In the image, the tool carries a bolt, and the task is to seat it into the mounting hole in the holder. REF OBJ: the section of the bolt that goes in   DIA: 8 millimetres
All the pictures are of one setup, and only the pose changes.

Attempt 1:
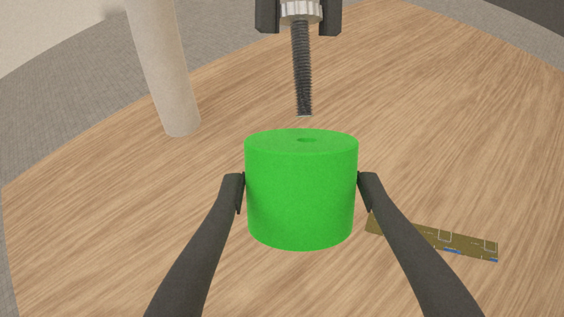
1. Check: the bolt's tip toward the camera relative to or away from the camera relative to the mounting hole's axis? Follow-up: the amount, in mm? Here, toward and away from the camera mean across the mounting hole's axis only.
Away, 2.4 mm
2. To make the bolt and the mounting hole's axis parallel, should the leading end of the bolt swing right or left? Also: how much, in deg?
Left, 3°
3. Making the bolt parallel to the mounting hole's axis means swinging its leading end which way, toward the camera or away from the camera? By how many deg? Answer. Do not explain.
Away, 7°
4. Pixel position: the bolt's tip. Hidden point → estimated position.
[304, 116]
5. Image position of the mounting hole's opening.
[306, 140]
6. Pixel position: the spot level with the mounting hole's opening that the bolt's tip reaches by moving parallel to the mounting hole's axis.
[304, 138]
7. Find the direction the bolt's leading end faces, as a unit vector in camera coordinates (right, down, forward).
[0.05, 0.99, 0.16]

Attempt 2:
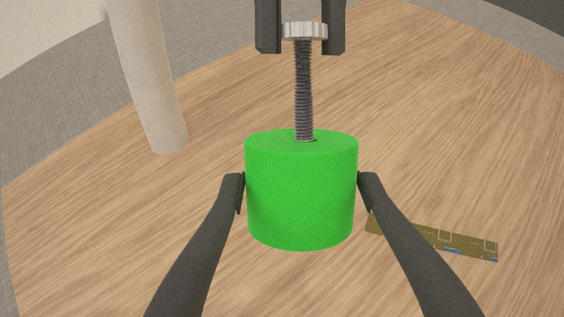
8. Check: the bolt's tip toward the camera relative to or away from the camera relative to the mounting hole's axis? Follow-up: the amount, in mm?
Toward, 0.9 mm
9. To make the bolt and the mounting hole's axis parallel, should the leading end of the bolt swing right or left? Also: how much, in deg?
Left, 1°
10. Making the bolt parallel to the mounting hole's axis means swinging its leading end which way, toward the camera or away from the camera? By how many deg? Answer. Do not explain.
0°
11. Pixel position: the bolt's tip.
[304, 139]
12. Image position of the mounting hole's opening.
[306, 140]
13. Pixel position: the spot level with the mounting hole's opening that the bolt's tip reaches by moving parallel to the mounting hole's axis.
[304, 140]
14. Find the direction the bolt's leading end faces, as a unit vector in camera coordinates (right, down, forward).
[0.02, 0.96, 0.27]

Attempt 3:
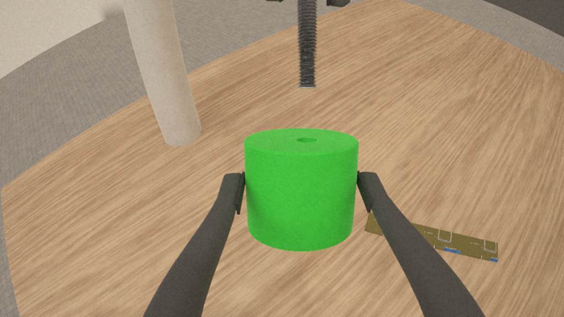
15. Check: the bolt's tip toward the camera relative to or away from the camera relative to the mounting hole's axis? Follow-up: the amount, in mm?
0.0 mm
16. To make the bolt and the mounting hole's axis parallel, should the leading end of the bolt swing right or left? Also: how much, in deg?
0°
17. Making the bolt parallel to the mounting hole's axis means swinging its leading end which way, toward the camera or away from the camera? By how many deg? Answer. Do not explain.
0°
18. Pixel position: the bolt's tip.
[307, 88]
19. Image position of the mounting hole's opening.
[306, 140]
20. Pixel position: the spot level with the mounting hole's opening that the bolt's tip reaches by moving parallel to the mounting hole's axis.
[306, 140]
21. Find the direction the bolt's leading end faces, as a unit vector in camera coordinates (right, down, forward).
[0.01, 0.96, 0.28]

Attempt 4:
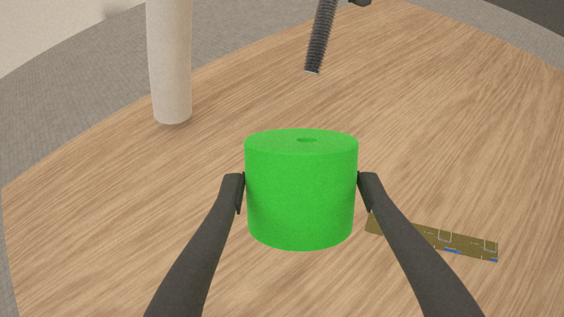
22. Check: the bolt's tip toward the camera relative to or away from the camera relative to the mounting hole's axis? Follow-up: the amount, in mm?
Away, 2.1 mm
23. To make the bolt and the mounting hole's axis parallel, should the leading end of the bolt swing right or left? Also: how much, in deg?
Right, 14°
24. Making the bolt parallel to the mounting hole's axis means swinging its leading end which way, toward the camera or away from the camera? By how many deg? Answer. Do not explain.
Away, 2°
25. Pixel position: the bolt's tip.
[310, 73]
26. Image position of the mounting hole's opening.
[306, 140]
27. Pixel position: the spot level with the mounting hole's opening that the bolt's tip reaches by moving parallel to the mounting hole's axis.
[310, 138]
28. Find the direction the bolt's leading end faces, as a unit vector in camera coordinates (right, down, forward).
[-0.23, 0.94, 0.26]

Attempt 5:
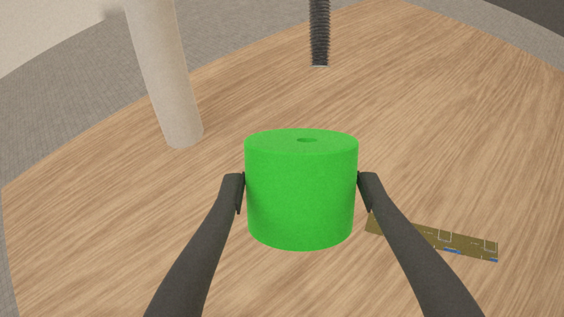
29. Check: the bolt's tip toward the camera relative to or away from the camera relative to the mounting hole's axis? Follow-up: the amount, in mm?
Toward, 9.3 mm
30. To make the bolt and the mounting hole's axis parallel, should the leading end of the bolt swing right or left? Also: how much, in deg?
0°
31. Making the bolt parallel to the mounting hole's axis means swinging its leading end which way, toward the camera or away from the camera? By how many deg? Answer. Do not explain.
0°
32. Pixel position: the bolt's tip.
[319, 67]
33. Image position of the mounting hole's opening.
[306, 140]
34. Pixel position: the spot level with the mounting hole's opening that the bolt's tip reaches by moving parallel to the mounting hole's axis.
[318, 145]
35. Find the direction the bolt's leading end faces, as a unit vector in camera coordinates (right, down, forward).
[0.01, 0.96, 0.28]

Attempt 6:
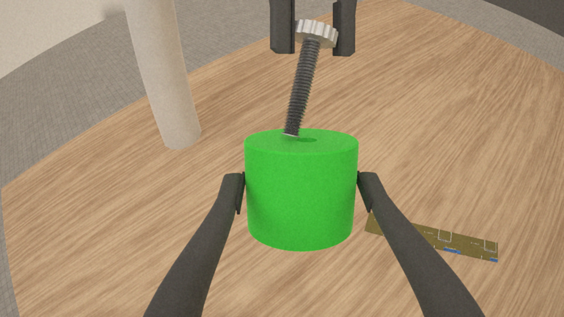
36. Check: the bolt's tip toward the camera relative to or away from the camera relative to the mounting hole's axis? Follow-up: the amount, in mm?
Toward, 1.6 mm
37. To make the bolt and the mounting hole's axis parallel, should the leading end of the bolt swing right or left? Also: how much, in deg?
Right, 13°
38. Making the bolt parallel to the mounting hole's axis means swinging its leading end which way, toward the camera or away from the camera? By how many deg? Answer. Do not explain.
Away, 12°
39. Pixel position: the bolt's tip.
[290, 135]
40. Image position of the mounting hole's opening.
[306, 140]
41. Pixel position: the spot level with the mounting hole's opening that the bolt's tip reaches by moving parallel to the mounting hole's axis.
[290, 140]
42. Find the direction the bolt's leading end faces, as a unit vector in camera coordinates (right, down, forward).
[-0.22, 0.97, 0.09]

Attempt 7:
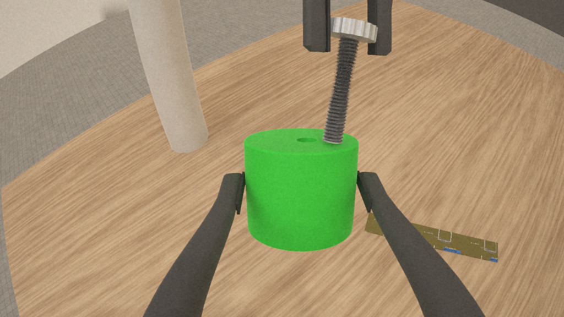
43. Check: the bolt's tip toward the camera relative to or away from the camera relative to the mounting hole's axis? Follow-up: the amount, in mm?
Toward, 6.3 mm
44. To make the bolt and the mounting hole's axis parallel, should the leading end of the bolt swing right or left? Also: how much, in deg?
Right, 9°
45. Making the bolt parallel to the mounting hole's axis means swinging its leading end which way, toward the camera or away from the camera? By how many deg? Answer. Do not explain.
Away, 1°
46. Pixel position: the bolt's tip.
[332, 141]
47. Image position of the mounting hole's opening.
[306, 140]
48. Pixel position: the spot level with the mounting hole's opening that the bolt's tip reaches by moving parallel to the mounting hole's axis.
[331, 144]
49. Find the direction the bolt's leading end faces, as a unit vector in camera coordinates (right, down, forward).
[-0.14, 0.95, 0.27]

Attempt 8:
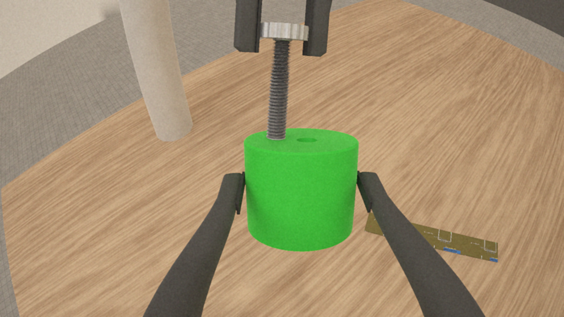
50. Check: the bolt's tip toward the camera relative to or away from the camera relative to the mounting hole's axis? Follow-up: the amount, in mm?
Away, 1.6 mm
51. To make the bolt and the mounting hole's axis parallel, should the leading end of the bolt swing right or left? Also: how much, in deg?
Right, 4°
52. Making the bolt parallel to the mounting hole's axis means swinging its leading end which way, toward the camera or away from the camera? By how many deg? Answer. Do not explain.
Toward, 3°
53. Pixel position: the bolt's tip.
[275, 137]
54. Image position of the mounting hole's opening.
[306, 140]
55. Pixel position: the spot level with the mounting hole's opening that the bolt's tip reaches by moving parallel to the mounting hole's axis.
[275, 139]
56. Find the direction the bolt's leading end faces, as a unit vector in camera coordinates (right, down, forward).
[-0.07, 0.94, 0.33]
